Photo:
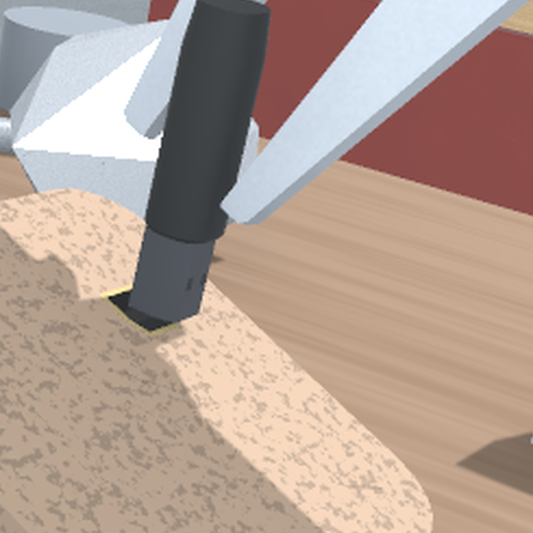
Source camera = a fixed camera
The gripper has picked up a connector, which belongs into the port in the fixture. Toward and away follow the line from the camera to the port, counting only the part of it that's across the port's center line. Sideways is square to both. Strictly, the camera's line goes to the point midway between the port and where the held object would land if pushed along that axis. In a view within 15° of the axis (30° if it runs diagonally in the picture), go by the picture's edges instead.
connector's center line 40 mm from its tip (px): (229, 26)
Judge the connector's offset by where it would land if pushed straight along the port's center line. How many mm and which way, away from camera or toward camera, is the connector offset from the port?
1 mm away from the camera.
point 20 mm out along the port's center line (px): (213, 198)
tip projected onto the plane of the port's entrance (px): (161, 317)
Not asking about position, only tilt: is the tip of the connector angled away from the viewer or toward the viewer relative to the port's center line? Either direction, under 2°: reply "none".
toward
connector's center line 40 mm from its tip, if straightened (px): (318, 75)
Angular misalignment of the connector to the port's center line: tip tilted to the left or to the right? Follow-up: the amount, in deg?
right, 19°
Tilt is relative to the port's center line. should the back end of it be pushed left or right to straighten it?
right
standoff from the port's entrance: 0.001 m
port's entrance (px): (142, 309)
